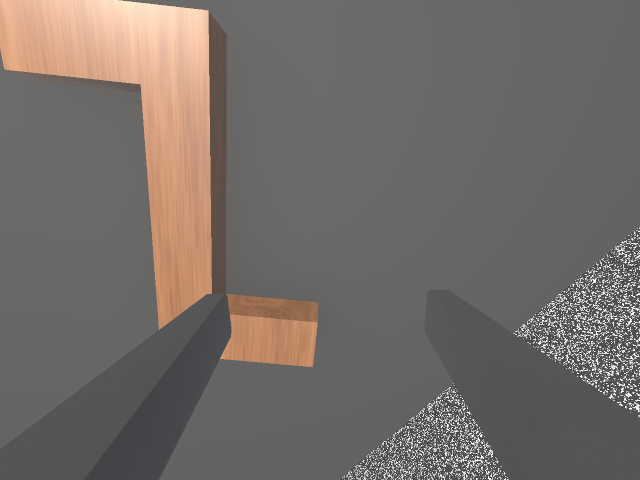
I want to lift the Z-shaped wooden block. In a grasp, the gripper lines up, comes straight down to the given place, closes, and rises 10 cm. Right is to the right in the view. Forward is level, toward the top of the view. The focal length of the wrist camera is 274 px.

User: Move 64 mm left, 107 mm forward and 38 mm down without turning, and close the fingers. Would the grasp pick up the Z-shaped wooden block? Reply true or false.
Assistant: false

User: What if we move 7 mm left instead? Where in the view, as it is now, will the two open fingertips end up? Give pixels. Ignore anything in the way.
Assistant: (210, 312) and (406, 309)

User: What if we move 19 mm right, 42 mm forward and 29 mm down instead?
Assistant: (290, 185) and (458, 181)

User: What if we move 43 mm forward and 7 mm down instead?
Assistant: (224, 186) and (432, 181)
